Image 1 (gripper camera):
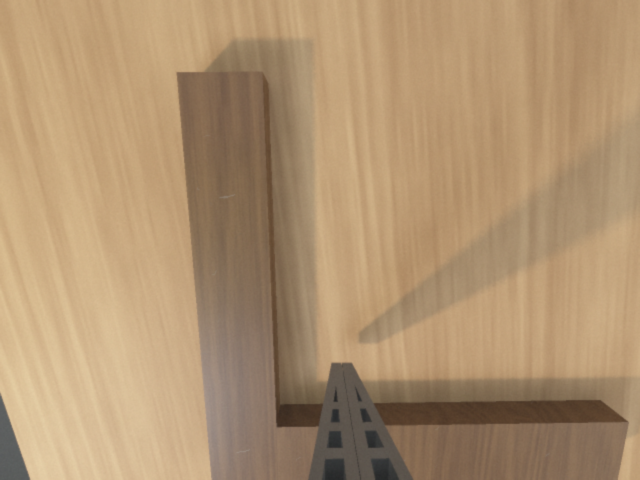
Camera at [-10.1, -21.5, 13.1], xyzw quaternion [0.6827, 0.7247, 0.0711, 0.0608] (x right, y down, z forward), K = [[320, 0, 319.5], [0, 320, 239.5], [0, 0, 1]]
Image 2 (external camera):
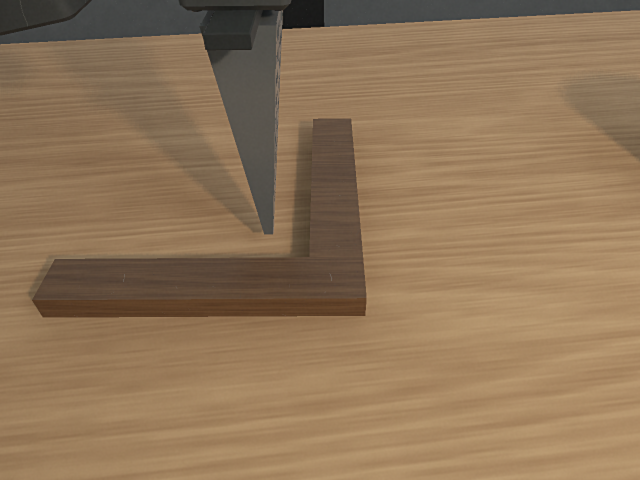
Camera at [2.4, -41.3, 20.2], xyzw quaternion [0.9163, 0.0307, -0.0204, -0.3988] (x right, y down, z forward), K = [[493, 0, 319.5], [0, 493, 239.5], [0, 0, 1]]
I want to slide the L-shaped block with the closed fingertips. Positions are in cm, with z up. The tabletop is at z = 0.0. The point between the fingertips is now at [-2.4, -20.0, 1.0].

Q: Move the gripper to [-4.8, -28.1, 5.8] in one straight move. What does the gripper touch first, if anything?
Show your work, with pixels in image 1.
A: Path of the gripper's tip: [341, 368] to [42, 379]
Height above the table: 1.0 cm to 5.8 cm
Nothing is in the way.
Answer: Nothing
